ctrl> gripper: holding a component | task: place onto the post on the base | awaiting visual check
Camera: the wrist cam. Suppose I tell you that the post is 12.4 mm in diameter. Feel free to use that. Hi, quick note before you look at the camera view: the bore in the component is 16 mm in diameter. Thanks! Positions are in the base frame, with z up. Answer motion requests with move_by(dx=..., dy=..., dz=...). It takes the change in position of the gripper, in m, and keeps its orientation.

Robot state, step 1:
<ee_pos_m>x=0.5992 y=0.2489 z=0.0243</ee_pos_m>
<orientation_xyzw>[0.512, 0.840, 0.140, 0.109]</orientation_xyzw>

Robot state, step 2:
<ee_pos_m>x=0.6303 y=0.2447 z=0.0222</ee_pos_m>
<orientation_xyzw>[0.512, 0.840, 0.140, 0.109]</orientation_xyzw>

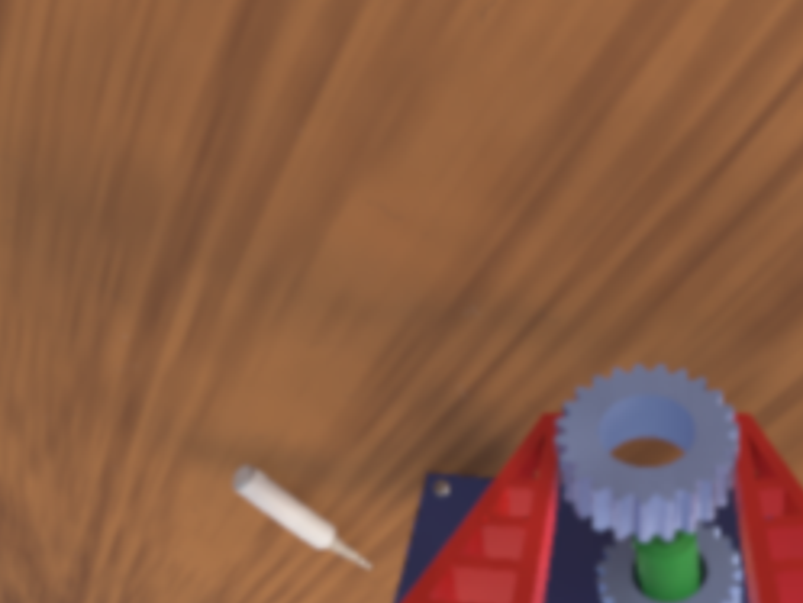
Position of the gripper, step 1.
x=0.5992 y=0.2489 z=0.0243
